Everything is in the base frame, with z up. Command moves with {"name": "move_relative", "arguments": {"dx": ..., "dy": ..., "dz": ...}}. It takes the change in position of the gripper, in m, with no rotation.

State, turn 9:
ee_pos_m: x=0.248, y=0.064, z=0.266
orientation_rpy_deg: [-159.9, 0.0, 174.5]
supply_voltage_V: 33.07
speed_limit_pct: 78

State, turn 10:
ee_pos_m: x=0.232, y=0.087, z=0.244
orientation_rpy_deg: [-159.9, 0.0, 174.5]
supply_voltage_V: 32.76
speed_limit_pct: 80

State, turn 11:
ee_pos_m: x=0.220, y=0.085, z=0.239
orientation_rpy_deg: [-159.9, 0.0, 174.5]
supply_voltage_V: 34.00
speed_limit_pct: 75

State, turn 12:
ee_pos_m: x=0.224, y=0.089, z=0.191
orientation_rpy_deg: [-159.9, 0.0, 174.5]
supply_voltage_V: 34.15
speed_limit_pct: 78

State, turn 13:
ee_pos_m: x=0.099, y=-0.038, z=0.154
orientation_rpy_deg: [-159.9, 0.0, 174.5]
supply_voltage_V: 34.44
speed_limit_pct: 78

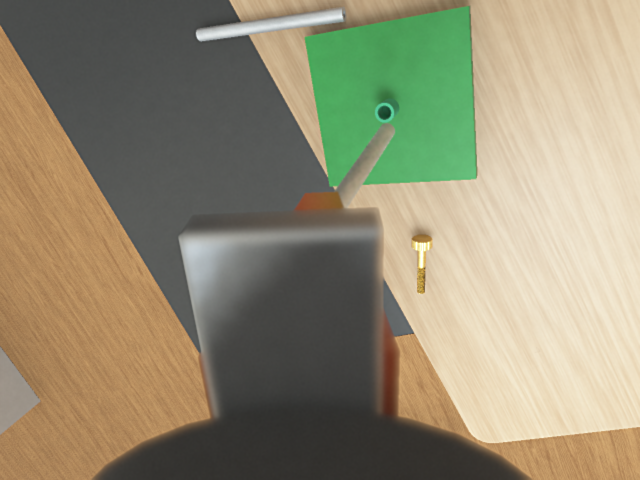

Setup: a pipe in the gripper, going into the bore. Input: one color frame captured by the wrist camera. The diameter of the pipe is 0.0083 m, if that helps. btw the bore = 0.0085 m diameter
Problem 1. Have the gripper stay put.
{"name": "move_relative", "arguments": {"dx": 0.000, "dy": 0.000, "dz": 0.000}}

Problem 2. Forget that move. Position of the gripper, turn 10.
x=0.232, y=0.087, z=0.244
